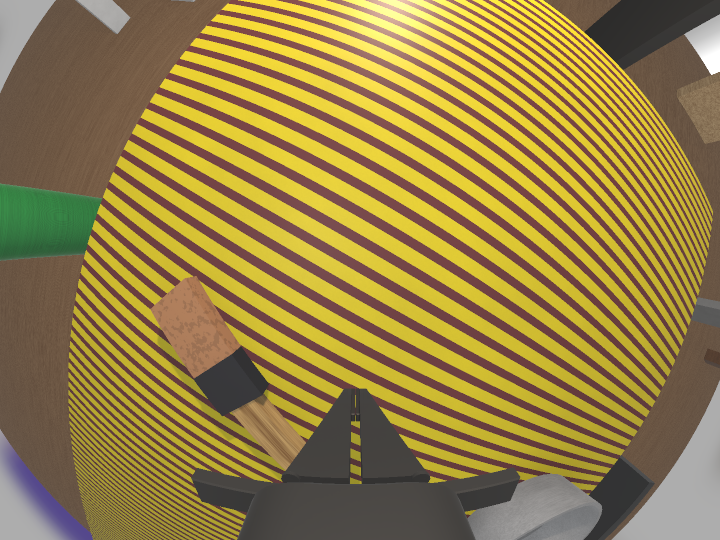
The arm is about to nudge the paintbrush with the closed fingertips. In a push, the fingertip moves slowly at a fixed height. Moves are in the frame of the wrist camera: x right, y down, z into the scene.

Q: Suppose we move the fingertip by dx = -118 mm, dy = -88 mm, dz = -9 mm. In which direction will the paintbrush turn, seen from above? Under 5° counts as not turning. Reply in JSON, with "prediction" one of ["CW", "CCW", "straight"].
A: {"prediction": "straight"}

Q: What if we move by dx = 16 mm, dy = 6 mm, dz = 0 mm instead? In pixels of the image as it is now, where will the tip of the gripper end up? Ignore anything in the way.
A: [387, 401]

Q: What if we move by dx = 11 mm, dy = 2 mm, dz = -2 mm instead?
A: [377, 397]

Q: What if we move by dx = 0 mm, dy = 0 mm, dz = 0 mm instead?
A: [355, 391]
